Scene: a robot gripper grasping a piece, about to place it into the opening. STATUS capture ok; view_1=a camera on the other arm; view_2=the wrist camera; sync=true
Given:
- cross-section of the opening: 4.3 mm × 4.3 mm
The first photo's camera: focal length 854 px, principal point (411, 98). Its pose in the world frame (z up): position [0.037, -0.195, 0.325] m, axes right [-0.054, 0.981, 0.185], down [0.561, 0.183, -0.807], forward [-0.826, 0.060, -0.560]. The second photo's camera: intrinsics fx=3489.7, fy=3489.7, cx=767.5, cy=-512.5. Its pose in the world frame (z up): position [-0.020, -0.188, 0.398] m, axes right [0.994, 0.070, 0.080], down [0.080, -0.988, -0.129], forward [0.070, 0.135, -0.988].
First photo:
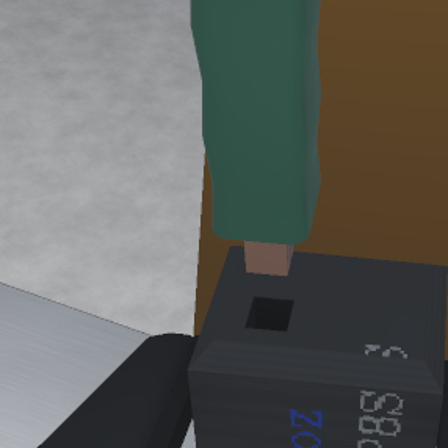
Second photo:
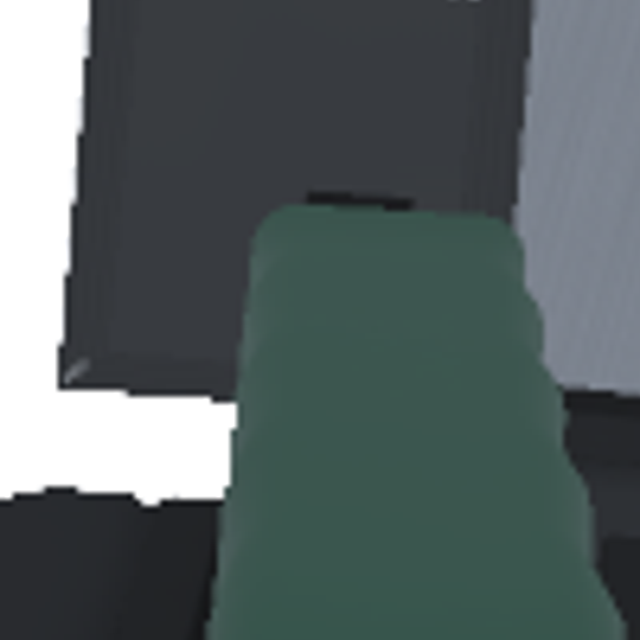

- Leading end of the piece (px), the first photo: (271, 259)
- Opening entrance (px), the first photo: (270, 313)
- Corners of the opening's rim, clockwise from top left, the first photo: (254, 296), (293, 300), (286, 331), (245, 327)
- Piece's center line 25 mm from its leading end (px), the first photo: (260, 47)
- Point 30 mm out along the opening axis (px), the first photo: (263, 71)
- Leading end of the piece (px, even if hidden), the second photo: (380, 286)
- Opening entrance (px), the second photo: (355, 248)
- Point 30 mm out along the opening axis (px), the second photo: (296, 438)
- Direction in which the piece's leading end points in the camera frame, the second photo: [-0.12, 0.01, 0.99]
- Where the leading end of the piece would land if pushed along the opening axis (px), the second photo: (393, 237)
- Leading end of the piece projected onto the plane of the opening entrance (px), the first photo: (272, 324)

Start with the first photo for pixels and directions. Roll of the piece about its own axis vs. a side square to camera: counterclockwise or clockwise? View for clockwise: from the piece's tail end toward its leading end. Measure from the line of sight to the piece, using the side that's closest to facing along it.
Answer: Clockwise

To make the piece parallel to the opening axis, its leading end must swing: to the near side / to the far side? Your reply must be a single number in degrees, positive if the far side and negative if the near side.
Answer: -4

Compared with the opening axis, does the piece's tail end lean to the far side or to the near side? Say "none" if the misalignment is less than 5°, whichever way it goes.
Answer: none

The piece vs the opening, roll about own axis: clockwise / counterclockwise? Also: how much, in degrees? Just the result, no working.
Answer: 0°

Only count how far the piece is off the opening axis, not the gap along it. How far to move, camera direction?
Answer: 1.6 mm away from the camera.

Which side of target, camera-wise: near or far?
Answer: Near.

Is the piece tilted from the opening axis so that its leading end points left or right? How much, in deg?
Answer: Right, 1°
